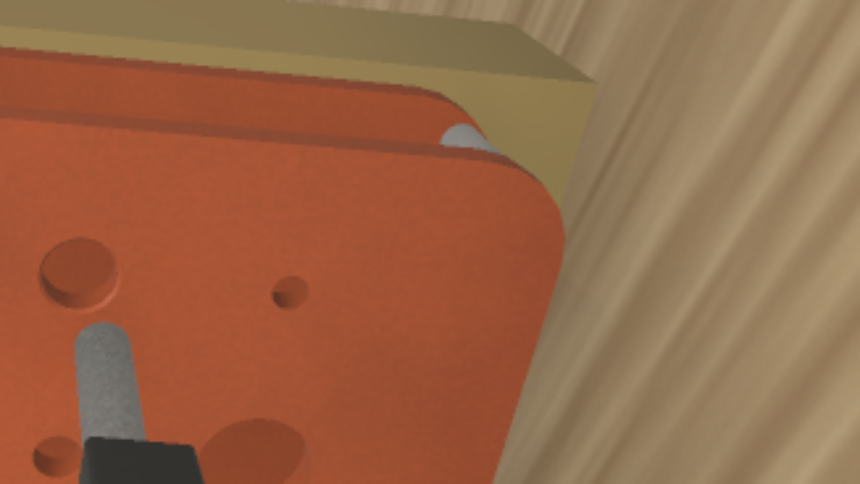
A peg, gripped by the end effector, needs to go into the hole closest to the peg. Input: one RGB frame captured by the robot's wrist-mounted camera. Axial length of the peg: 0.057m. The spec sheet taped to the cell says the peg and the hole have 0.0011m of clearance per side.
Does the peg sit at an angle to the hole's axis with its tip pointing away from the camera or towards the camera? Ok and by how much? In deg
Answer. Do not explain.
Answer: Towards, 0.3°
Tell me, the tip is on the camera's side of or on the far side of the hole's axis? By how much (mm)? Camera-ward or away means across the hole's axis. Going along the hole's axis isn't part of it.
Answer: Far side, 7.4 mm
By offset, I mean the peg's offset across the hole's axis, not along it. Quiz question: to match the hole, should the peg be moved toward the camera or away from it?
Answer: Toward it
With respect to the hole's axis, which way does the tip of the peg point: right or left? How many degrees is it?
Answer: Right, 0.8°
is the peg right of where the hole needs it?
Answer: yes
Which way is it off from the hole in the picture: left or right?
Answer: Right
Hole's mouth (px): (80, 276)
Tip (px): (102, 347)
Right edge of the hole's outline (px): (117, 271)
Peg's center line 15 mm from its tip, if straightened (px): (113, 419)
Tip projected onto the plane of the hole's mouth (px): (100, 334)
